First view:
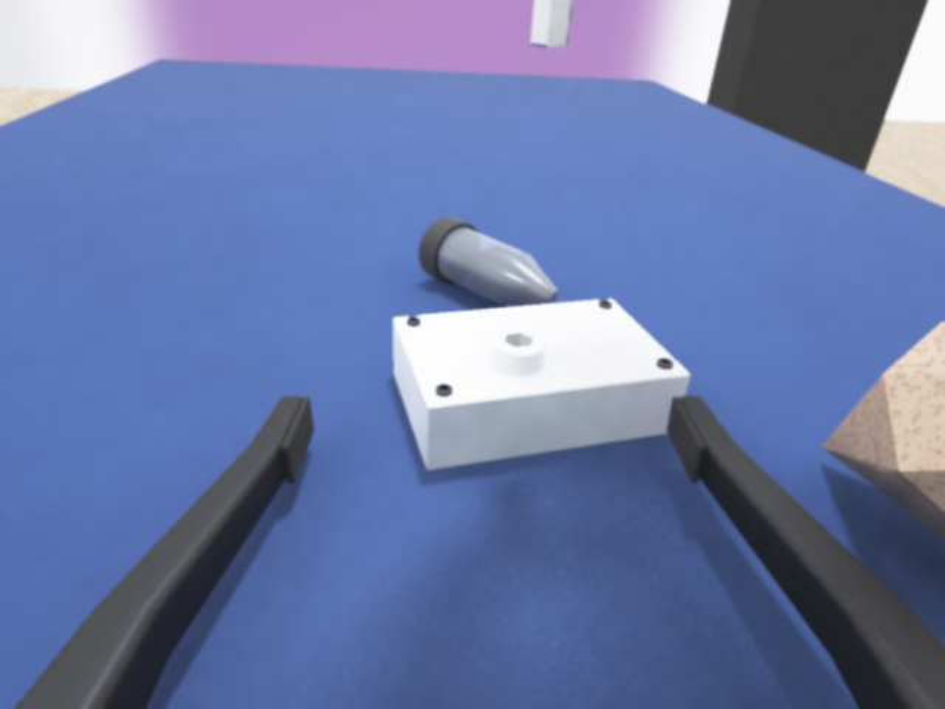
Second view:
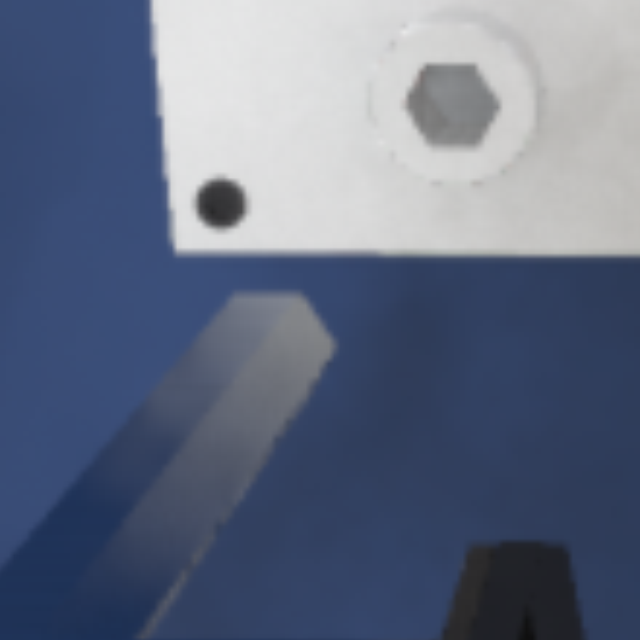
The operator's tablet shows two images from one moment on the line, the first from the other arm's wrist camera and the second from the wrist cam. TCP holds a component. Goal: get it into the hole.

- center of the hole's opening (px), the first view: (518, 339)
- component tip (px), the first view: (549, 45)
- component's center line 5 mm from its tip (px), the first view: (551, 20)
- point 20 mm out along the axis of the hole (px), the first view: (525, 275)
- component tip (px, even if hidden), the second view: (274, 343)
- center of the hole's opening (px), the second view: (451, 105)
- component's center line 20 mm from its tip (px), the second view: (201, 439)
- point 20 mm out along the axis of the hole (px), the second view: (415, 154)
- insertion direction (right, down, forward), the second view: [0.00, -0.35, 0.94]
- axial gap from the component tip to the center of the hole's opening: 76.3 mm
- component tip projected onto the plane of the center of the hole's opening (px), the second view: (451, 103)
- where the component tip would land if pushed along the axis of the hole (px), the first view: (518, 339)

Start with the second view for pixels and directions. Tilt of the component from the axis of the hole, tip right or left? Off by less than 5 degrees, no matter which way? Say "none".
none

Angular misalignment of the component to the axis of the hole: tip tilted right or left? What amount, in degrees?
right, 0.2 degrees
